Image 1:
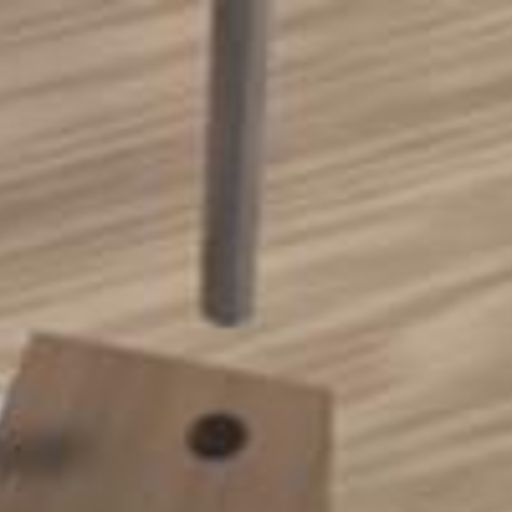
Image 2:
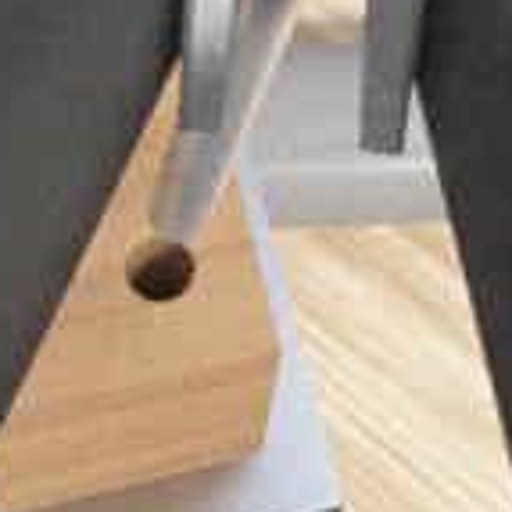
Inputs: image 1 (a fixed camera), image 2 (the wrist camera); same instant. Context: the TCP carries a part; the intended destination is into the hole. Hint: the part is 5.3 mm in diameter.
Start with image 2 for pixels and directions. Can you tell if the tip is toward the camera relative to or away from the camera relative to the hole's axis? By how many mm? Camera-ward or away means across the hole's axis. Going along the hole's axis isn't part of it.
Toward, 0.6 mm
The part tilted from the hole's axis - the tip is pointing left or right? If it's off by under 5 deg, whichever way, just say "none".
Left
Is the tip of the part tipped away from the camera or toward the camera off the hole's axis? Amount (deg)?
Toward, 1 deg
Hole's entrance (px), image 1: [214, 434]
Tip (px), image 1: [226, 313]
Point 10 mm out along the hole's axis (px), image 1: [213, 358]
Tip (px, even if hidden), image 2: [178, 213]
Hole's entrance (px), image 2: [158, 266]
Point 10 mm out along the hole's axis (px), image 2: [159, 226]
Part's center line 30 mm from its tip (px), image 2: [241, 51]
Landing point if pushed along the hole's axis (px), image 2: [175, 273]
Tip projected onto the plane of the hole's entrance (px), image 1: [227, 426]
